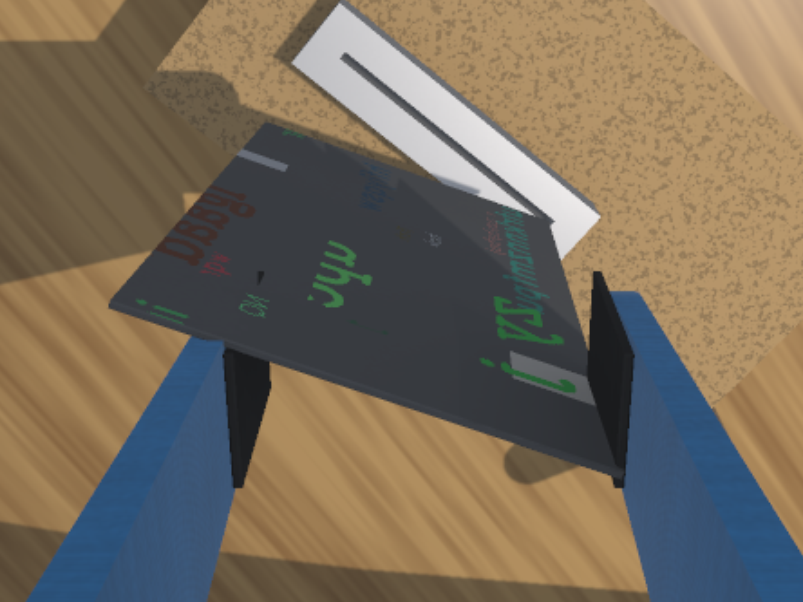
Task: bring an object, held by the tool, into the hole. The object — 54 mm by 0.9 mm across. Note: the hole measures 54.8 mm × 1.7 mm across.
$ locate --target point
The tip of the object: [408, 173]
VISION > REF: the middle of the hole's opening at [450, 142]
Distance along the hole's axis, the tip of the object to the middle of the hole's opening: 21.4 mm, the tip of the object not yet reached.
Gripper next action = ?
Roll the object 20 deg clockwise, as seen from its rear end. Move the object 8.3 mm right. Then guide it straight in.

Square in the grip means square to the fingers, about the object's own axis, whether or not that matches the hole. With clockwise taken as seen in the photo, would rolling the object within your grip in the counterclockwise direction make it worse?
No

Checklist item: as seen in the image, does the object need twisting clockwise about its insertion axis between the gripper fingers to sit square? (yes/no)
No

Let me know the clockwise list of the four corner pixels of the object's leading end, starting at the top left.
[273, 123], [541, 218], [539, 222], [271, 128]

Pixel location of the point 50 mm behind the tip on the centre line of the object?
[392, 268]

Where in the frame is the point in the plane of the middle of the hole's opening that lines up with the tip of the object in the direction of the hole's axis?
[408, 143]
